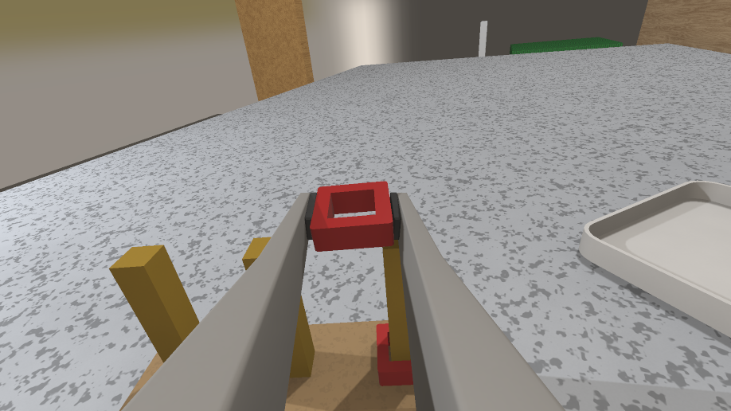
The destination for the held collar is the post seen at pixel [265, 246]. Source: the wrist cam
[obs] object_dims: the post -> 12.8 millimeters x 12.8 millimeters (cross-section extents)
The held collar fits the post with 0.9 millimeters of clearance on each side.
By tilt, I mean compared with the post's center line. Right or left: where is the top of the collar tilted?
left
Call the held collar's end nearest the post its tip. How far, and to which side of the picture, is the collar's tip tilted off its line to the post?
1.7° to the right
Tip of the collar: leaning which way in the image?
Right
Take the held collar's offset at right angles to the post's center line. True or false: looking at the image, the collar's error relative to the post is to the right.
True
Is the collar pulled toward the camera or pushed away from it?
pulled
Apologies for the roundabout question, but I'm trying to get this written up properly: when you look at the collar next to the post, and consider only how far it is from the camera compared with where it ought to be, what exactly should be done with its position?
Move it farther from the camera
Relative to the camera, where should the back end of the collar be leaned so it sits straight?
Away from the camera
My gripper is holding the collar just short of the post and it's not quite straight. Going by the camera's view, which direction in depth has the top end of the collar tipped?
Toward the camera
